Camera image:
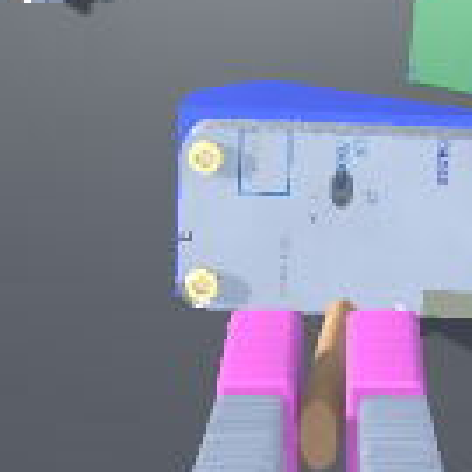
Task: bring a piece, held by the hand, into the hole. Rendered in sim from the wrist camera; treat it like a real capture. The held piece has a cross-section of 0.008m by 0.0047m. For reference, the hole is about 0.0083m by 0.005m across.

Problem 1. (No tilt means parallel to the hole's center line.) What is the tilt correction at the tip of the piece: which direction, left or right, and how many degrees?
Left, 5°

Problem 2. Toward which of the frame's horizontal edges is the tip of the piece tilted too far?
Toward the top edge

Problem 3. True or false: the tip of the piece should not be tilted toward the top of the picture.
True

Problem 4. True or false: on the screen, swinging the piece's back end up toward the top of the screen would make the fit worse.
False

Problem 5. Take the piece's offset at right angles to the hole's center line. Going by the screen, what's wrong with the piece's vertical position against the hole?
It's high
